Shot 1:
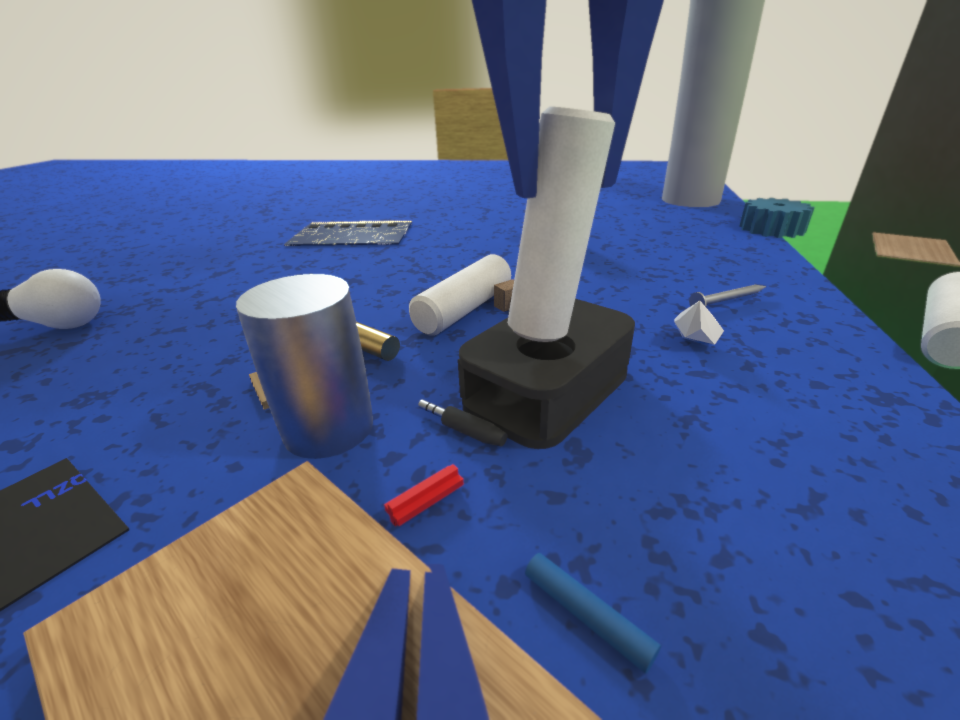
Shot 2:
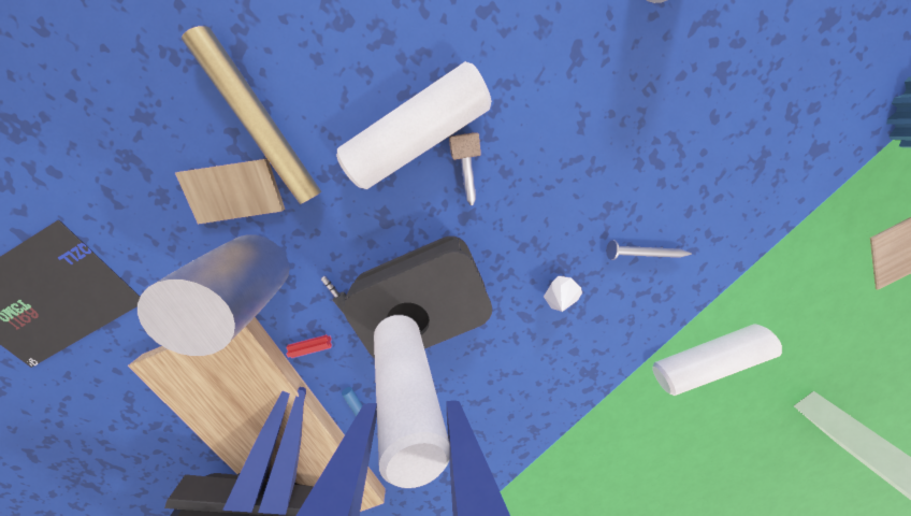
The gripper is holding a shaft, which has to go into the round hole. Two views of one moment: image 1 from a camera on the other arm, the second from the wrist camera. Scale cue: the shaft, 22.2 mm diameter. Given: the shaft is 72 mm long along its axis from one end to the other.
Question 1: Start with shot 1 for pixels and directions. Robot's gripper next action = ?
Tilt the shaft's rear end 8.0° left and 5.7° toward the camera, pivoting on its tip. Move the shaft 4 mm right and 4 mm away from the camera. Then guide it straight in.
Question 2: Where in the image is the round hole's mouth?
x=545, y=344
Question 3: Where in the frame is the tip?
x=536, y=331
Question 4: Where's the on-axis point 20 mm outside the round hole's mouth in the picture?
x=548, y=296
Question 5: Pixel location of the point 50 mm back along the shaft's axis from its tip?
x=564, y=188
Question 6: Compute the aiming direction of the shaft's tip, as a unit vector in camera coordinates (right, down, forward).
[-0.12, 0.88, 0.46]
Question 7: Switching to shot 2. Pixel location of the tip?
x=396, y=332
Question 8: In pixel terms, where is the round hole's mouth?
x=407, y=321
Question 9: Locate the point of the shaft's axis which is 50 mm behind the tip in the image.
x=408, y=409
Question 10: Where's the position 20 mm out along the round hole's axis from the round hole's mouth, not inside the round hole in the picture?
x=405, y=345
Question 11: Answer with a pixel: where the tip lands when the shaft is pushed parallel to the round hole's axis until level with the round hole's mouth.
x=398, y=324
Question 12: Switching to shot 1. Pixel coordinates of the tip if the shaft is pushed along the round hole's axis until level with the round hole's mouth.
x=535, y=349
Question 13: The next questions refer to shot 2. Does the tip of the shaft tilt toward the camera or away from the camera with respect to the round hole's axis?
Away
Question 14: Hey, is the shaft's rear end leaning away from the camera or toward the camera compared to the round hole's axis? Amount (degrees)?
Toward, 2.0°
